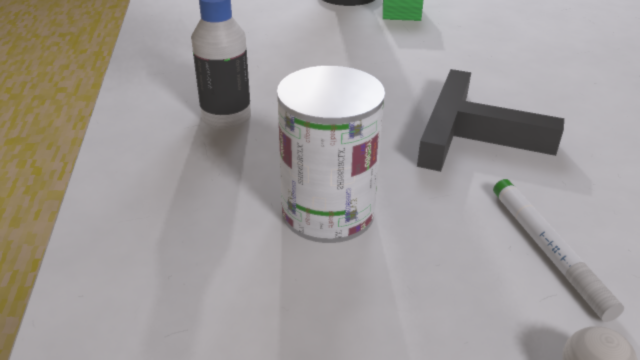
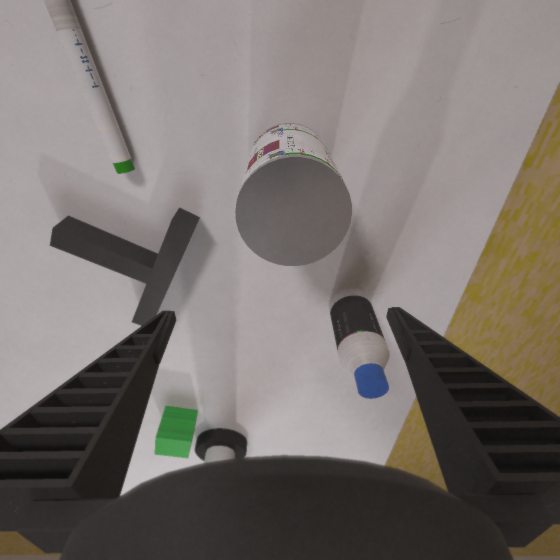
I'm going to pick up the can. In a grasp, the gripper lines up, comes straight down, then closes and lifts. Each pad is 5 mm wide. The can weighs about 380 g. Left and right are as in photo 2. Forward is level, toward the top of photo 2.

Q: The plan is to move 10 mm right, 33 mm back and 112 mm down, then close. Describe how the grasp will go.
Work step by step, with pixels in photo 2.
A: Open fingertips: [235, 249] and [349, 247]
Their height above the table: 88 mm
Way in: clear.
The fingers overlap it by 22 mm from their tips.
They meet a corner or a slope.
That's too steep for friction to hold.
Answer: It slips out as the fingers close.
